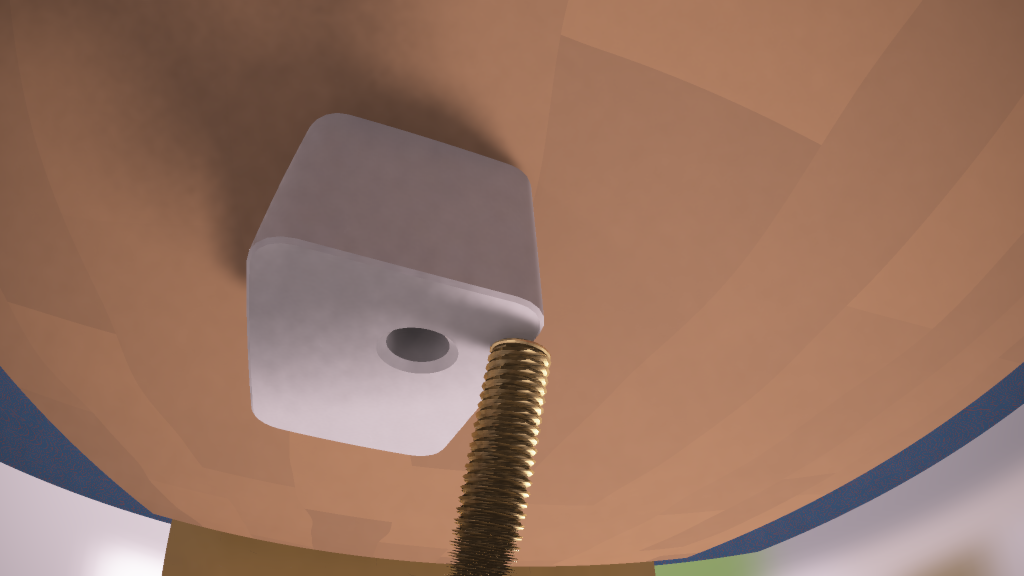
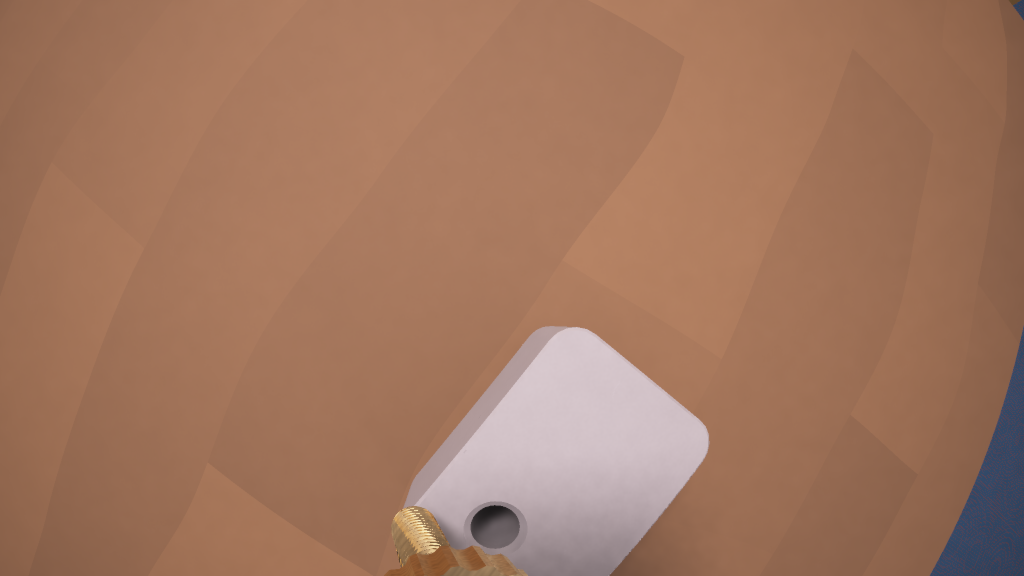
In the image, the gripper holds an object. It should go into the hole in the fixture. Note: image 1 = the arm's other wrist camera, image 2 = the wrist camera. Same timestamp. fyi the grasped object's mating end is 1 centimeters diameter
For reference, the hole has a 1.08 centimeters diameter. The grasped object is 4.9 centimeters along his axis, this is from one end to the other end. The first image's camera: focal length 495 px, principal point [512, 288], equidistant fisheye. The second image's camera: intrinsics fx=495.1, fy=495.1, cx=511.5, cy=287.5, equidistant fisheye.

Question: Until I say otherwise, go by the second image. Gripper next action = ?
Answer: Tilt the object's tail end 13 degrees left and 5 degrees away from the camera, pivoting on its tip. Shift the object 1.7 cm right. Then push it straight in.
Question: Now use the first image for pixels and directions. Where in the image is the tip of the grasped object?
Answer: [521, 351]
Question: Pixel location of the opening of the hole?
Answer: [417, 352]
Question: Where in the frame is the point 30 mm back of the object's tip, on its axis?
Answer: [485, 543]
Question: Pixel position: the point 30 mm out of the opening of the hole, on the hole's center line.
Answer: [403, 531]
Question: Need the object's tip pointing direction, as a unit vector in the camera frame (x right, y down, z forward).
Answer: [0.17, -0.82, 0.55]
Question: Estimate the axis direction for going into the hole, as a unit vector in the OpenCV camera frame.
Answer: [-0.03, -0.75, 0.66]
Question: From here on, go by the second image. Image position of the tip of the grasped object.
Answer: [414, 526]
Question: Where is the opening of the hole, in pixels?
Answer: [495, 530]
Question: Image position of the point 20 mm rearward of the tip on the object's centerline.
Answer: [428, 563]
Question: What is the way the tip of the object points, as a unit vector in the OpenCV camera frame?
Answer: [-0.31, 0.13, 0.94]
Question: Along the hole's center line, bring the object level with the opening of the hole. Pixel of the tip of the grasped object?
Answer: [415, 522]
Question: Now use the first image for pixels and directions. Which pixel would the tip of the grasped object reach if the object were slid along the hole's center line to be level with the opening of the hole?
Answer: [520, 340]
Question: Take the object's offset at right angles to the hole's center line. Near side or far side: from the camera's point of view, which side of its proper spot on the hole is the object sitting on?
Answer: Near side
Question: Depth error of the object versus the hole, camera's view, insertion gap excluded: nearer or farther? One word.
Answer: nearer
